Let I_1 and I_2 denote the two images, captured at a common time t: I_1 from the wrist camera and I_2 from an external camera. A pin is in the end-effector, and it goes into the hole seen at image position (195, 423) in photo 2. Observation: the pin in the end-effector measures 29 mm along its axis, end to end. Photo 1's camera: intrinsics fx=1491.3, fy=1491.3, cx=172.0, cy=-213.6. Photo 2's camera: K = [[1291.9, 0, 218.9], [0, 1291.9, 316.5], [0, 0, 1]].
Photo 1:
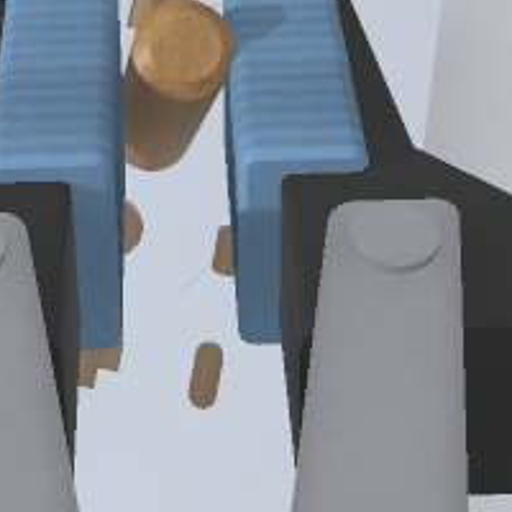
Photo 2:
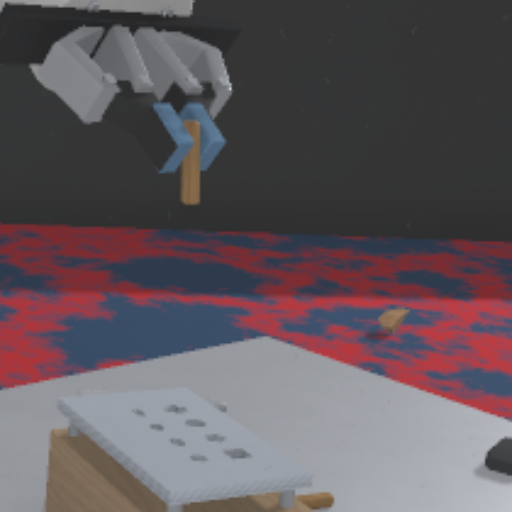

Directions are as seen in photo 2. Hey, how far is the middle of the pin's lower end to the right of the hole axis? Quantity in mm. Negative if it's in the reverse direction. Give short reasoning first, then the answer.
Tip at [191, 203], hole at [195, 423]
Gap along the axis ≈ 80.0 mm
Pushed straight in, it lands at [169, 420]
Its miss has a component of 25.7 px to the left
Scale that way ≈ 2.76 px/mm
Offset = 25.7 / 2.76 = 9.3 mm
Answer: -9.3
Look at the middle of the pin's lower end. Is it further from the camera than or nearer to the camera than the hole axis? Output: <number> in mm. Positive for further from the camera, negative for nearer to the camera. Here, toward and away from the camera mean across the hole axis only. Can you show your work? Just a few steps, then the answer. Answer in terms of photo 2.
Tip at [191, 203], hole at [195, 423]
Gap along the axis ≈ 80.0 mm
Pushed straight in, it lands at [169, 420]
Its miss has a component of 0.5 px further from the camera
Scale that way ≈ 0.94 px/mm
Offset = 0.5 / 0.94 = 0.5 mm
Answer: +0.5
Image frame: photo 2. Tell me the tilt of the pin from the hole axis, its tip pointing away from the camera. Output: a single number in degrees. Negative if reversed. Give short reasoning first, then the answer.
If it were straight, the pin would be seen about 80° from end-on
It's seen about 78° from end-on
Its back end leans 80 - 78 = 2° nearer to the camera, so its tip points further from the camera
Answer: +2
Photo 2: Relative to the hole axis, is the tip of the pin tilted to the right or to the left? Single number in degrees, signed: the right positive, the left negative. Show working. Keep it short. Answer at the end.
Tip at [191, 203]
20 mm back along its center line: [190, 145]
If it were straight, that would be at [196, 146]
The difference has a component of 6.1 px to the left
At about 2.92 px/mm, that's 6.1 / 2.92 = 2.1 mm
Its back end leans asin(2.1 / 20) = 6° that way, so its tip points to the right
Answer: +6
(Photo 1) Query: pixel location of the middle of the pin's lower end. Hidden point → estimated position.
[150, 131]
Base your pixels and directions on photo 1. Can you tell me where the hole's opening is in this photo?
[113, 226]
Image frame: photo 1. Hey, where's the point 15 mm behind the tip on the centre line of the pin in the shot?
[166, 91]
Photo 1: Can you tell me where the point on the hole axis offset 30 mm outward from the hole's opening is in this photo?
[101, 178]
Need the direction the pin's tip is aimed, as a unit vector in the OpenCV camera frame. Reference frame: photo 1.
[-0.09, 0.40, 0.91]
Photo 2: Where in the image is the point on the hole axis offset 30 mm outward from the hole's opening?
[203, 344]
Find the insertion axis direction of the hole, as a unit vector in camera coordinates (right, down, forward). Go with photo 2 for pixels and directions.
[-0.10, 0.96, 0.26]
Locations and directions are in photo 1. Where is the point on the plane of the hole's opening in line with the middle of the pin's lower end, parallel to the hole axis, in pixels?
[163, 279]
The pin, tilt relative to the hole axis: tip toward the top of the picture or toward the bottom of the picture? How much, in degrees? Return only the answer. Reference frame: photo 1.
3° up
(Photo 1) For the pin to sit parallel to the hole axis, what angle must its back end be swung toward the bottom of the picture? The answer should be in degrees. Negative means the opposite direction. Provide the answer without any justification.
-3
